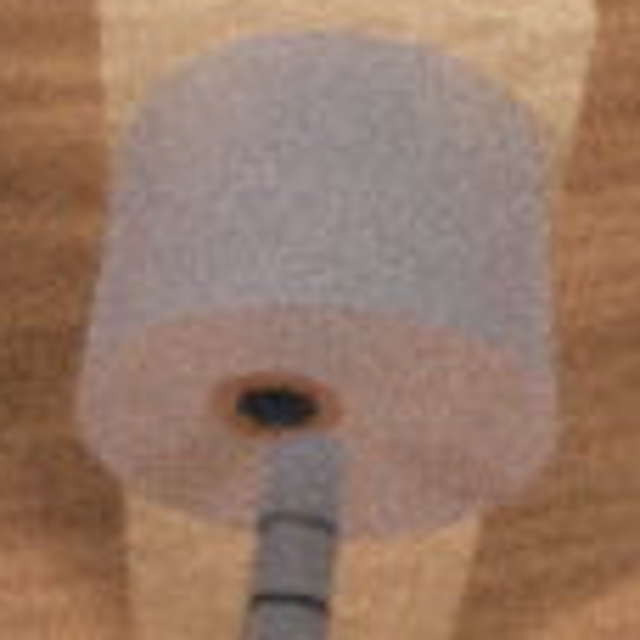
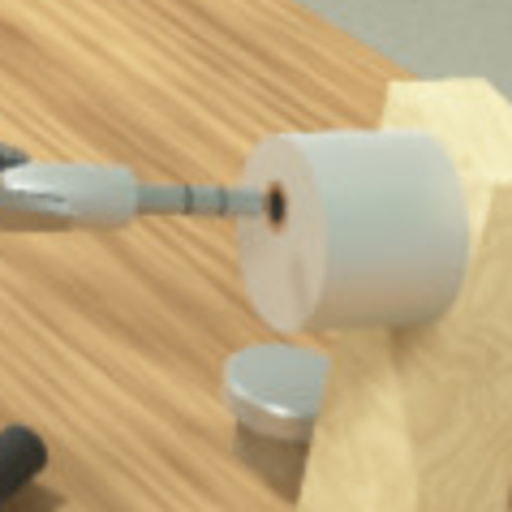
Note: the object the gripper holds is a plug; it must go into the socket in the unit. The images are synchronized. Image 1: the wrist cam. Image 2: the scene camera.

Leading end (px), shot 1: (308, 445)
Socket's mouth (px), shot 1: (277, 407)
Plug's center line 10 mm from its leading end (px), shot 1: (296, 543)
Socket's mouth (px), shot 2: (276, 207)
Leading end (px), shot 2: (260, 203)
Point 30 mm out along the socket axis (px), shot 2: (141, 213)
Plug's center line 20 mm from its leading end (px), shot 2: (169, 200)
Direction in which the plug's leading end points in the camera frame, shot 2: [0.97, 0.04, 0.24]
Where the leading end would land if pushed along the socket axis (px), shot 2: (284, 202)
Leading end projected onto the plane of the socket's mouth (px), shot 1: (312, 393)

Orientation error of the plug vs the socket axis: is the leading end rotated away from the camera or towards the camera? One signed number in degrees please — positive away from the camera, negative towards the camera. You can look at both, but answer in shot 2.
0

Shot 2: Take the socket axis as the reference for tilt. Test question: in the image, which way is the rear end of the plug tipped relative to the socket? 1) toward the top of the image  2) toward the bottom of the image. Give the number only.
1

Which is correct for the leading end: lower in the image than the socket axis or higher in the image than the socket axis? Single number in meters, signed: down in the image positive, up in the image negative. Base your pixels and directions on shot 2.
-0.0009

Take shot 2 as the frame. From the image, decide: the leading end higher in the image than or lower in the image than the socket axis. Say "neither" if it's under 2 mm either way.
neither

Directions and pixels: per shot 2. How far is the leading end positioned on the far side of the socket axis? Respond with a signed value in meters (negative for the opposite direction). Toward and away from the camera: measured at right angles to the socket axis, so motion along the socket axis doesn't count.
-0.0038

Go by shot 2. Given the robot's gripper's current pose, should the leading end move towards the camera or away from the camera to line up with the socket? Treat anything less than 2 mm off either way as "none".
Away

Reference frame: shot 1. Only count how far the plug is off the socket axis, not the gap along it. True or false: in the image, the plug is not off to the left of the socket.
True

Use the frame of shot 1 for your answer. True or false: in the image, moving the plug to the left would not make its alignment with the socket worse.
True
